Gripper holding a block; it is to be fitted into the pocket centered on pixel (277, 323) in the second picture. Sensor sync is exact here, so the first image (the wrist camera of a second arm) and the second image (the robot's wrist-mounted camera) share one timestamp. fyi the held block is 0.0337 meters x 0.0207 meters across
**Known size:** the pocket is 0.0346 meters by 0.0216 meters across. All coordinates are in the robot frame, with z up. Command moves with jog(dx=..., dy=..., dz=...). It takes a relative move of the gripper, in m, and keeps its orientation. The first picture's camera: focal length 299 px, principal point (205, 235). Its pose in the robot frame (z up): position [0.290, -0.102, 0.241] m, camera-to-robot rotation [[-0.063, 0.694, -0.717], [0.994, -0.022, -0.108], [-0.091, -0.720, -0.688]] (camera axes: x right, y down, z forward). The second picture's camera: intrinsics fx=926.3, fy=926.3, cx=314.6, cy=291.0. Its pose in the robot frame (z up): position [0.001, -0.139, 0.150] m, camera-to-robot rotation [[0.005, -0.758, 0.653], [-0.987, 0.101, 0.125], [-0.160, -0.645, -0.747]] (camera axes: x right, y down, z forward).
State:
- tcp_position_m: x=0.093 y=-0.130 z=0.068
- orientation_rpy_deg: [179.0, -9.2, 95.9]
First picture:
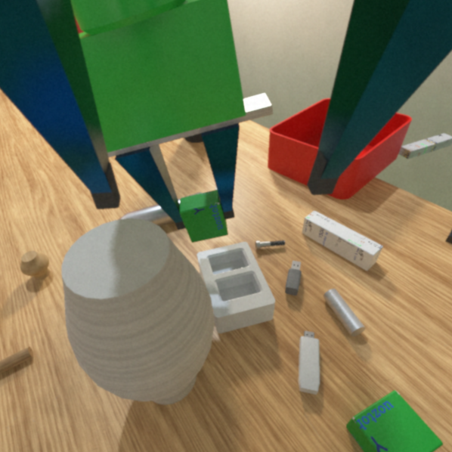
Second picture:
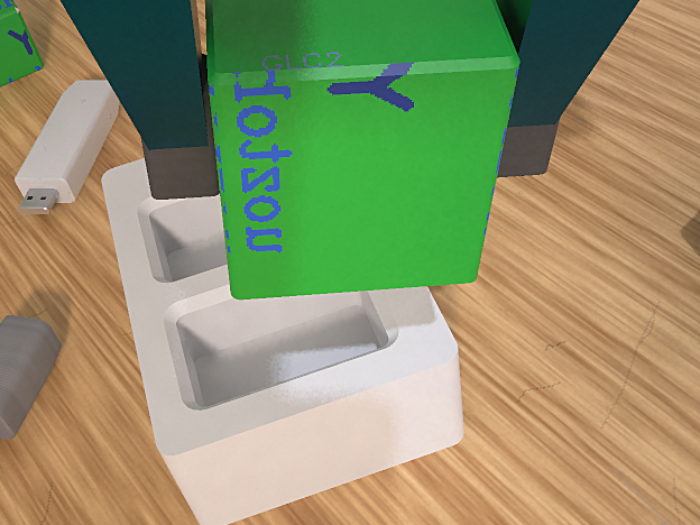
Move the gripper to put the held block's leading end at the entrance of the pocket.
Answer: jog(dx=0.010, dy=0.016, dz=-0.029)
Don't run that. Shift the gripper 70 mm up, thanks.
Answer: jog(dx=0.000, dy=0.000, dz=0.070)
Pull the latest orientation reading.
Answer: [179.0, -9.2, 95.9]
